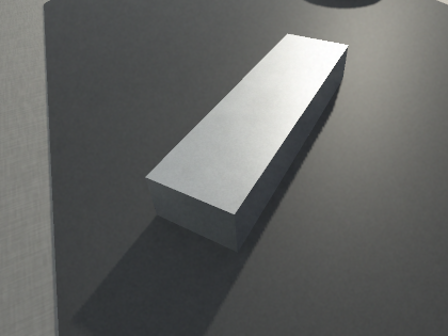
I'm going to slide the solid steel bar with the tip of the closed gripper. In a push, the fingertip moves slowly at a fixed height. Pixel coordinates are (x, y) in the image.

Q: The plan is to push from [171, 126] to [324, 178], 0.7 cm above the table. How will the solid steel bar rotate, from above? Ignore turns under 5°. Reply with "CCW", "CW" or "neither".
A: CCW
